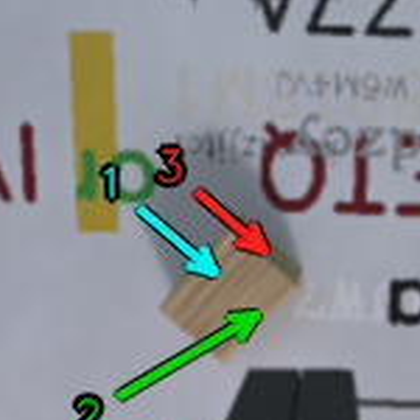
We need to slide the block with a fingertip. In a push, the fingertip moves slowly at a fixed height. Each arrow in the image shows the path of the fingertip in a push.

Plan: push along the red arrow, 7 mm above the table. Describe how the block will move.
It slides, and turns clockwise by about 50° (seen from above).
